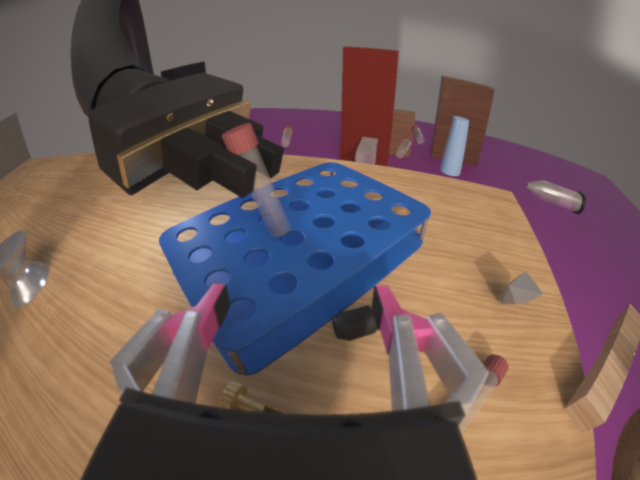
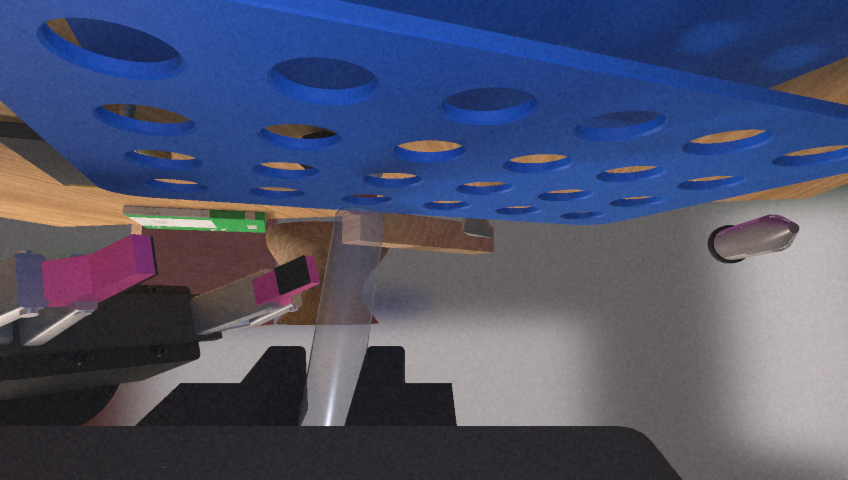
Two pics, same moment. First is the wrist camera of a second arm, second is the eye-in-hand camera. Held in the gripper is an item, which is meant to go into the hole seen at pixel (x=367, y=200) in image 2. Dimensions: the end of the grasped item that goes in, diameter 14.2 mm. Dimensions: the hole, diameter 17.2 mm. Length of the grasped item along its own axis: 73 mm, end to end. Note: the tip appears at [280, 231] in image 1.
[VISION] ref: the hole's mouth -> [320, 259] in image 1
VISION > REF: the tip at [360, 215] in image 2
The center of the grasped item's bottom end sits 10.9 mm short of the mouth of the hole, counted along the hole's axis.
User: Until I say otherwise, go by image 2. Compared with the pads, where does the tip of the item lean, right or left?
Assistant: right
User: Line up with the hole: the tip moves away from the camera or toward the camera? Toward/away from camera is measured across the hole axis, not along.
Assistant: away
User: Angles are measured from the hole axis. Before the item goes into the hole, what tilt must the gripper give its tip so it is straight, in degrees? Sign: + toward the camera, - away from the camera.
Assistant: +15°
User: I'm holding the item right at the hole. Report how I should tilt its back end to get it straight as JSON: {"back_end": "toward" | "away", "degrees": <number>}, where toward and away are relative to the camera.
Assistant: {"back_end": "away", "degrees": 15}
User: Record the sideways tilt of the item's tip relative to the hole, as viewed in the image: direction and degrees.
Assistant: Right, 7°
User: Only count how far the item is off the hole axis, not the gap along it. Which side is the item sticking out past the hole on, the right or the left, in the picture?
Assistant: left
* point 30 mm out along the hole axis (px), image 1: [320, 222]
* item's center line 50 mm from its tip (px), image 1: [251, 164]
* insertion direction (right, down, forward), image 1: [0.00, 0.77, 0.64]
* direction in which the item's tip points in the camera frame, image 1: [0.28, 0.76, 0.58]
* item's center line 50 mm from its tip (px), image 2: [332, 396]
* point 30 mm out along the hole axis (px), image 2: [366, 286]
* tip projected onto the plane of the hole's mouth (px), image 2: [361, 178]
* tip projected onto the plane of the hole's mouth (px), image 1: [282, 243]
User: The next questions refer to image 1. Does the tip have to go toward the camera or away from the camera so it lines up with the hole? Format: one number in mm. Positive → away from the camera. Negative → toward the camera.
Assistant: -18.3
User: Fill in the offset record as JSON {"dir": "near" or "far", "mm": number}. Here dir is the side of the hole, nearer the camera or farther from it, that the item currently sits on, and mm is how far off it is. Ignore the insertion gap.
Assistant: {"dir": "far", "mm": 18.3}
